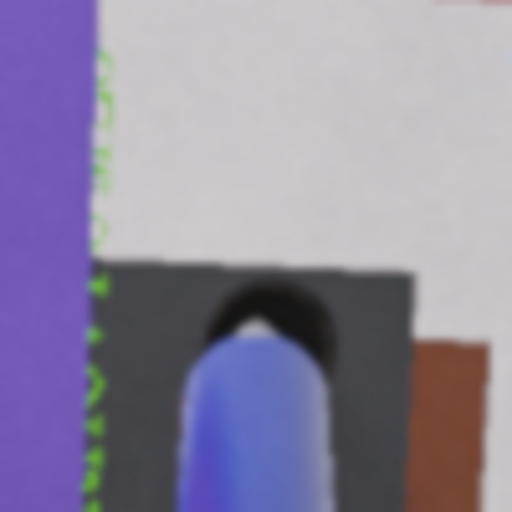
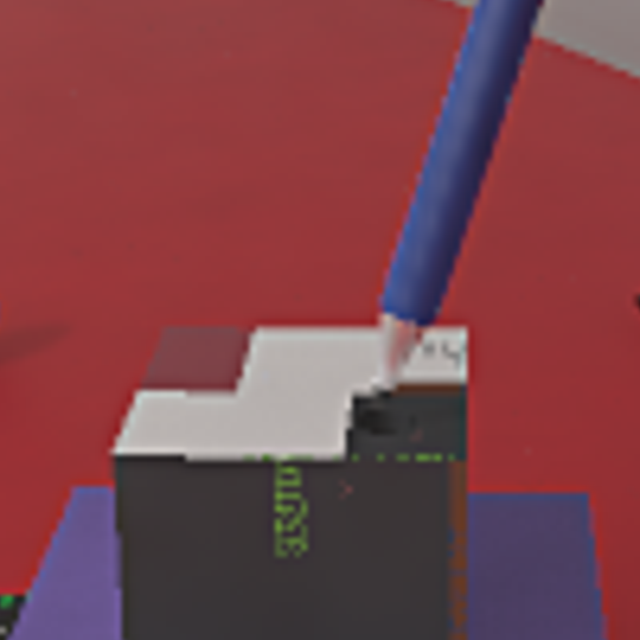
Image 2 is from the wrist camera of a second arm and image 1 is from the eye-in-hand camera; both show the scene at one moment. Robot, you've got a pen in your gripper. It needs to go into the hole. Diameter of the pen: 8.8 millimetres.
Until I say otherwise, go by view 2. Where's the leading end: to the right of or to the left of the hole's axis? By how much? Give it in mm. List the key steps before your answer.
Leading end at (376, 409), hole at (385, 421)
Gap along the axis ≈ 2.4 mm
Pushed straight in, it lands at (376, 424)
Its miss has a component of 9.1 px to the left
Scale that way ≈ 6.74 px/mm
Offset = 9.1 / 6.74 = 1.4 mm
Answer: 1.4 mm left
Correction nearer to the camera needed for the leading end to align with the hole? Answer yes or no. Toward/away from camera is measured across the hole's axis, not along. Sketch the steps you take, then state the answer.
Leading end at (376, 409), hole at (385, 421)
Gap along the axis ≈ 2.4 mm
Pushed straight in, it lands at (376, 424)
Its miss has a component of 2.8 px nearer to the camera
Scale that way ≈ 2.87 px/mm
Offset = 2.8 / 2.87 = 1.0 mm
Answer: No
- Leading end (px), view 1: (256, 326)
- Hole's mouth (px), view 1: (270, 346)
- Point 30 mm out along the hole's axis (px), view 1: (274, 346)
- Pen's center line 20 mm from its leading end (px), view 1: (255, 422)
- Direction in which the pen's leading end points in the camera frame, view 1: [0.02, -0.45, 0.89]
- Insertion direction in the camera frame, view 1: [0.02, -0.17, 0.99]
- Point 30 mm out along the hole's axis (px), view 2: (383, 230)
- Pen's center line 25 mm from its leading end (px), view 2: (426, 257)
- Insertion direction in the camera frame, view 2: [0.01, 0.95, 0.31]
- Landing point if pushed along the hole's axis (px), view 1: (256, 326)
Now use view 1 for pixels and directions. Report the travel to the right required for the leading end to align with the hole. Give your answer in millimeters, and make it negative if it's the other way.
+1.0
